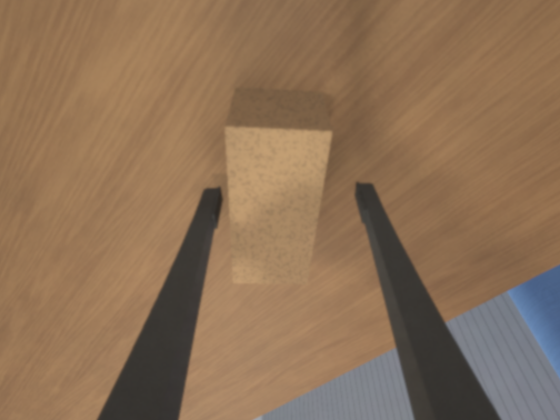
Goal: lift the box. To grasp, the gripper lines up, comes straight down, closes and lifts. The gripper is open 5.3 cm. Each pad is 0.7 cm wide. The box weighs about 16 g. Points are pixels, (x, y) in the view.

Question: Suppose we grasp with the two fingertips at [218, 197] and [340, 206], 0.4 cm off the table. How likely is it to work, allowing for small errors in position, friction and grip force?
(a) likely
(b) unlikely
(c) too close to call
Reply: a
